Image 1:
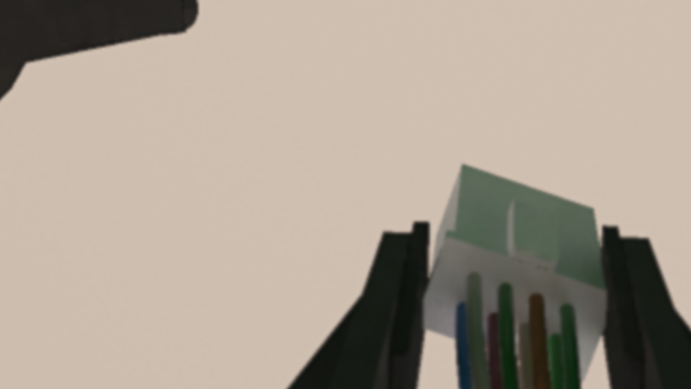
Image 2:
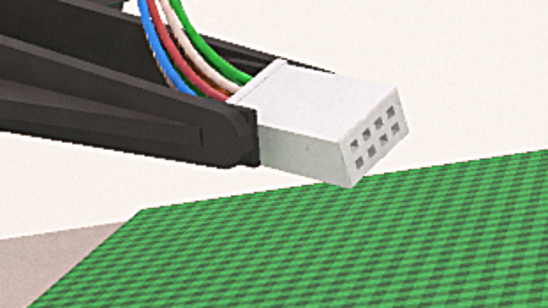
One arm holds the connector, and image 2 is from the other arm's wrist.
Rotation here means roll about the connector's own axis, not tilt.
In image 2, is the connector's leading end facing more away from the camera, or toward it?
Toward
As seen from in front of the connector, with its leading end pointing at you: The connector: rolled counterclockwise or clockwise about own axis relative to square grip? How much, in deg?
Counterclockwise, 18°
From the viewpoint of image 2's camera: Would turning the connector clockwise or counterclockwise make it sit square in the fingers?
Clockwise
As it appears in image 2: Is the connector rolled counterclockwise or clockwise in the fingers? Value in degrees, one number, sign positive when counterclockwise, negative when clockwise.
18
